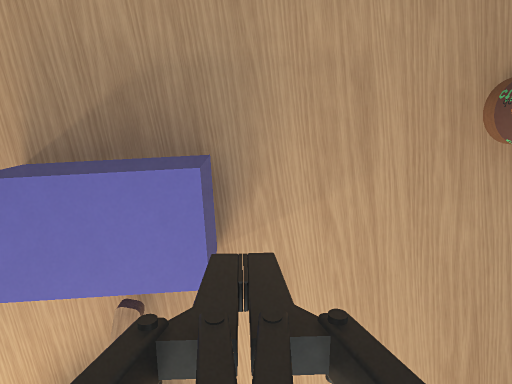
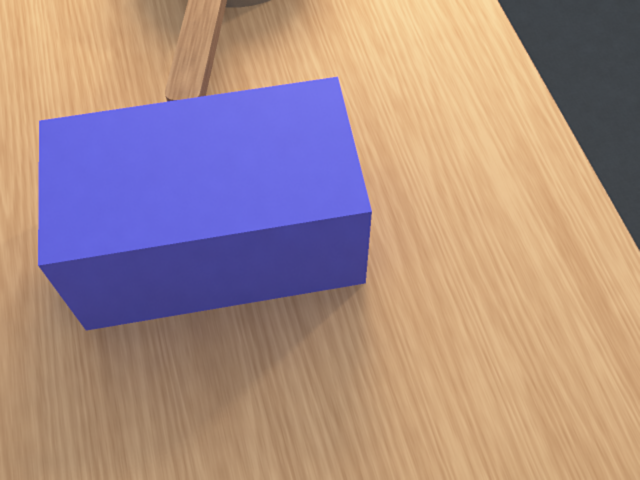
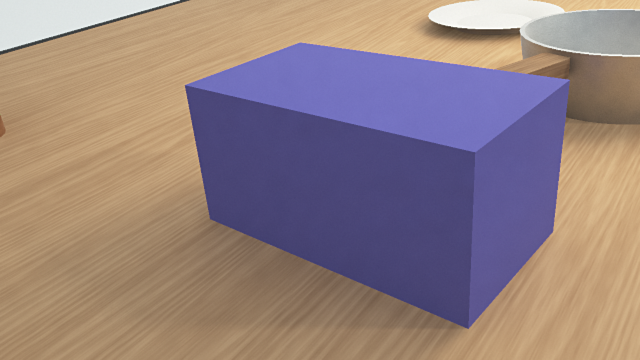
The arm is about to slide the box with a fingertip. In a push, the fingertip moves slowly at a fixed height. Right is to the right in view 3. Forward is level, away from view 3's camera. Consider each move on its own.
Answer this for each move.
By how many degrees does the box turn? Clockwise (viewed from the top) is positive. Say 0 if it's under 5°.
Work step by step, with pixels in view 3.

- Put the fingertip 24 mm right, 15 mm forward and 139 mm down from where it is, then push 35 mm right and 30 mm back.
Center of mass: (367, 158)
Path: (229, 82) to (284, 94)
The line of the push goes through the center of mass.
That leaves almost no lever to turn it.
Answer: 0

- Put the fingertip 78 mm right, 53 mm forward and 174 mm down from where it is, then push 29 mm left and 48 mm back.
Center of mass: (367, 158)
Path: (321, 109) to (274, 140)
Looking along the push, its line passes 76 mm right of the center of mass.
Pushing on the right turns it counterclockwise.
Answer: -22

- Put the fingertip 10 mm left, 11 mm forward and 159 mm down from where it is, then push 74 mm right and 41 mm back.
Center of mass: (367, 158)
Path: (178, 120) to (295, 138)
Looking along the push, its line passes 1 mm right of the center of mass.
That leaves almost no lever to turn it.
Answer: 0

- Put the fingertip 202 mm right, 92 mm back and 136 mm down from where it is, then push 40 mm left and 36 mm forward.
Center of mass: (367, 158)
Path: (598, 121) to (486, 100)
Looking along the push, its line passes 36 mm right of the center of mass.
Pushing on the right turns it counterclockwise.
Answer: -11

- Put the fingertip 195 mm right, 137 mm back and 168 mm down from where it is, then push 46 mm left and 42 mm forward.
Center of mass: (367, 158)
Path: (616, 240) to (476, 197)
The line of the push goes through the center of mass.
That leaves almost no lever to turn it.
Answer: 0

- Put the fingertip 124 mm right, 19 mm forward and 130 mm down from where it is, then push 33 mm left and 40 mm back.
Center of mass: (367, 158)
Path: (393, 53) to (339, 77)
Looking along the push, its line passes 29 mm right of the center of mass.
Pushing on the right turns it counterclockwise.
Answer: -13
